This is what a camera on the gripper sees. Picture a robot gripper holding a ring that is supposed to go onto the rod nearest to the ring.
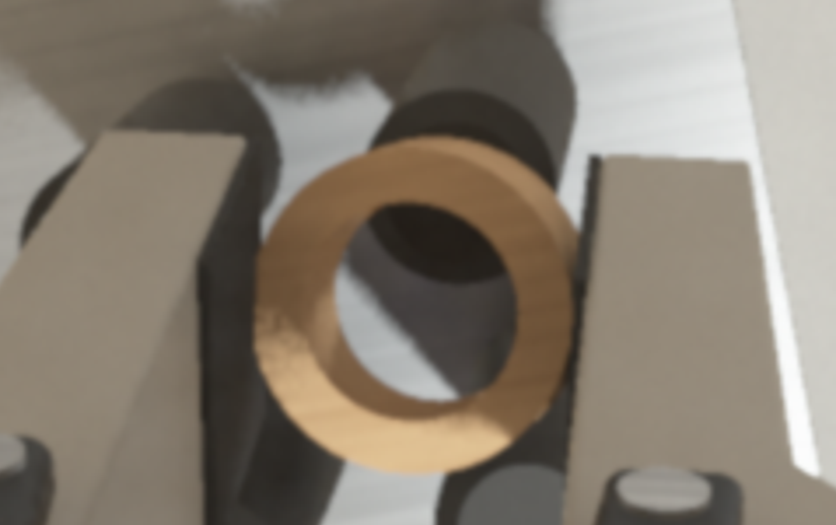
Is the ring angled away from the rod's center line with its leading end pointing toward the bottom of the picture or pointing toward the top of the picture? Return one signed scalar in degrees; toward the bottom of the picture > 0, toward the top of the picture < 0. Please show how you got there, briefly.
Leading end at [438, 295]
10 mm back along its center line: [407, 313]
If it were straight, that would be at [425, 329]
The difference has a component of 15.7 px toward the top of the picture
At about 14.66 px/mm, that's 15.7 / 14.66 = 1.1 mm
Its back end leans asin(1.1 / 10) = 6° that way, so its leading end points toward the bottom of the picture
Final answer: 6
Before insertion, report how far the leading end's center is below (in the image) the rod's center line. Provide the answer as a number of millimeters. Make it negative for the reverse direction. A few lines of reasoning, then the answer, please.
Leading end at [438, 295], rod at [456, 193]
Gap along the axis ≈ 5.5 mm
Pushed straight on, it lands at [445, 277]
Its miss has a component of 84.8 px toward the bottom of the picture
Scale that way ≈ 13.77 px/mm
Offset = 84.8 / 13.77 = 6.2 mm
Final answer: 6.2
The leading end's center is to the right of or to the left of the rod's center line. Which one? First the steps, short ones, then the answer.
Leading end at [438, 295], rod at [456, 193]
Gap along the axis ≈ 5.5 mm
Pushed straight on, it lands at [445, 277]
Its miss has a component of 11.3 px left
Scale that way ≈ 13.97 px/mm
Offset = 11.3 / 13.97 = 0.8 mm
Final answer: left
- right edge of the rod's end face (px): [528, 194]
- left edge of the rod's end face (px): [384, 192]
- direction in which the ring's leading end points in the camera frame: [0.19, -0.18, 0.96]
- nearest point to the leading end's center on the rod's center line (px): [449, 208]
